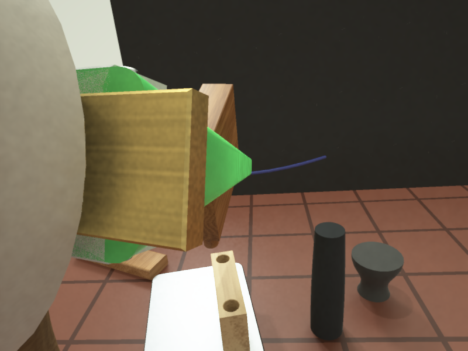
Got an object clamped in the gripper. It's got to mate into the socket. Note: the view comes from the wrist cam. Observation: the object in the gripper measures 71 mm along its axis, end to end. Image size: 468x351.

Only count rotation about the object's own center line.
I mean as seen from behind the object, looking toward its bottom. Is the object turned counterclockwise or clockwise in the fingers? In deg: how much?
Counterclockwise, 9 deg
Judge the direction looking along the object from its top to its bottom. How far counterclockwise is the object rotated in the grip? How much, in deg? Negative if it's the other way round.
9
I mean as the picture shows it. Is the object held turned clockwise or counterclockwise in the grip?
Counterclockwise
